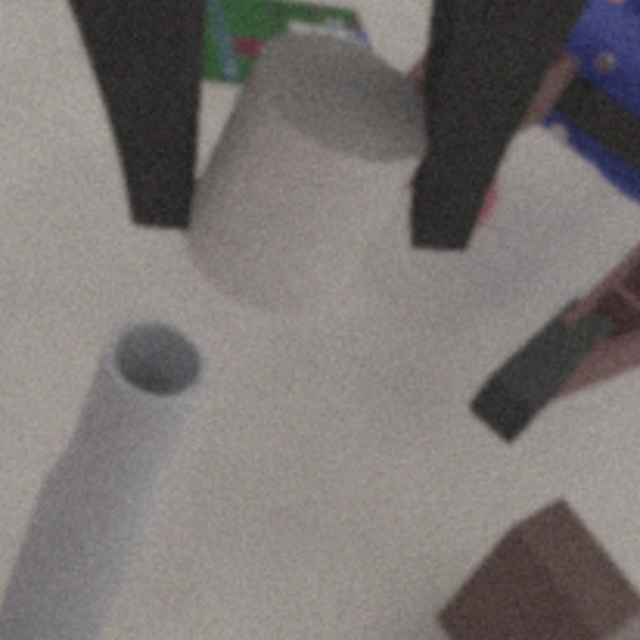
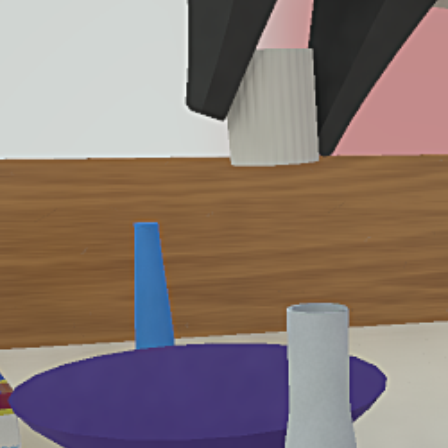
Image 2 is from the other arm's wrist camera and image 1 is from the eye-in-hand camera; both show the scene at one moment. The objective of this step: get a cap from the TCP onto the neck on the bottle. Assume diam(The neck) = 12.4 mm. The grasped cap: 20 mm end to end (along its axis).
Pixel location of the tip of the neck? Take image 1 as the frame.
(157, 359)

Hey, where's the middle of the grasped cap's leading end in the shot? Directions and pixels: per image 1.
(264, 246)

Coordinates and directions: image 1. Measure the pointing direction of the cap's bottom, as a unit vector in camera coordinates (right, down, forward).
[-0.40, 0.71, 0.58]

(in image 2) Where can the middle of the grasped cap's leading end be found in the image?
(275, 162)

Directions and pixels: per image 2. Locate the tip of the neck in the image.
(317, 307)

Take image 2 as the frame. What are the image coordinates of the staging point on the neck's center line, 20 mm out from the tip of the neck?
(315, 205)

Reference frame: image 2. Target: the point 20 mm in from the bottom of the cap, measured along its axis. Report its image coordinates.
(267, 51)

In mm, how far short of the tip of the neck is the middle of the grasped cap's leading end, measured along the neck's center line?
28.2 mm

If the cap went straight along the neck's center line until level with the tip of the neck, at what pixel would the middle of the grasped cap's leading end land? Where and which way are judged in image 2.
(280, 306)

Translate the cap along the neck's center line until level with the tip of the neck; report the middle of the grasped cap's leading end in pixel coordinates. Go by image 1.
(187, 414)

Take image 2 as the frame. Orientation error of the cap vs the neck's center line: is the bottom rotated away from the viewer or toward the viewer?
Away

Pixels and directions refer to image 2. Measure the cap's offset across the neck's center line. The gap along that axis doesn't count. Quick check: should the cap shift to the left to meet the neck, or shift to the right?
It should shift to the right.

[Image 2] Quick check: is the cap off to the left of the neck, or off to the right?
It's off to the left.

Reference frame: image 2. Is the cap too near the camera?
No

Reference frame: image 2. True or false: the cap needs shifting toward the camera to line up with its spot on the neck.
True

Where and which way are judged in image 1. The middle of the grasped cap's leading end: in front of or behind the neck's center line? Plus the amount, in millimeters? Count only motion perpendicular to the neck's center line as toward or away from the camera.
In front, 5.5 mm

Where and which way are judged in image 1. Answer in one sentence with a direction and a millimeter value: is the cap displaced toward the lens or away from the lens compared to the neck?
It is displaced 5.5 mm toward the lens.
